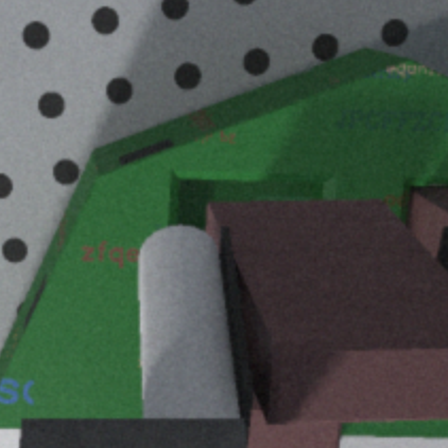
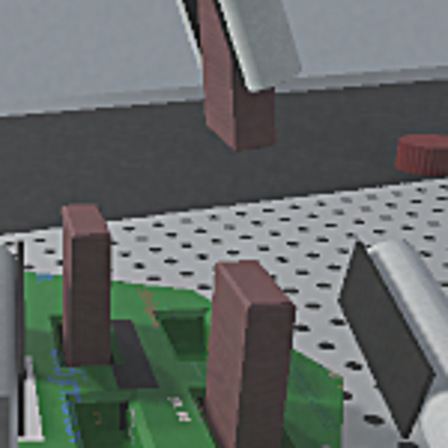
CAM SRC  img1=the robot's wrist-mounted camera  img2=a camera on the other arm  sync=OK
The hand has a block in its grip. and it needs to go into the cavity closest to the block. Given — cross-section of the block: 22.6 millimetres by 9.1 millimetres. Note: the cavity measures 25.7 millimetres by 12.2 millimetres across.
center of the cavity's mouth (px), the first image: [250, 216]
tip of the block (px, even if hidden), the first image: [290, 231]
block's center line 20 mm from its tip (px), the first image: [330, 294]
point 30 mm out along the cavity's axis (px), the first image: [282, 258]
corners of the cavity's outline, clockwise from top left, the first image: [180, 180], [326, 184], [319, 251], [176, 247]
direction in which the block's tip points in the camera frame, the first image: [-0.07, -0.42, 0.91]
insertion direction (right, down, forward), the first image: [-0.03, -0.29, 0.96]
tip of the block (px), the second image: [239, 136]
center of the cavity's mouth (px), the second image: [193, 333]
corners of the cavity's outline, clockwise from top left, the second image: [159, 313], [204, 311], [231, 355], [181, 358]
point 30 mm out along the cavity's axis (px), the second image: [201, 221]
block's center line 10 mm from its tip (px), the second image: [237, 94]
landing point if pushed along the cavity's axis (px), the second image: [224, 326]
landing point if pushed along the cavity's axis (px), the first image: [235, 167]
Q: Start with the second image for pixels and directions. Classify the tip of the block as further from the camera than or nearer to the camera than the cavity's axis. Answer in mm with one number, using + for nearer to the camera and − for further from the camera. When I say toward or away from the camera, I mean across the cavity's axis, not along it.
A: -6
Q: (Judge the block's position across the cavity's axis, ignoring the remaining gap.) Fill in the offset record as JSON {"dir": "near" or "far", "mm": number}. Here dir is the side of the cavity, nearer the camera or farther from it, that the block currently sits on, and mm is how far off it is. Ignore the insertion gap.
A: {"dir": "far", "mm": 6}
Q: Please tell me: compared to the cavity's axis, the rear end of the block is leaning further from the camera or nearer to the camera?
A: nearer
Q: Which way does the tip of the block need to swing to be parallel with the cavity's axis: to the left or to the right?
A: left
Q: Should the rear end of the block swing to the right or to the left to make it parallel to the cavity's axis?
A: right
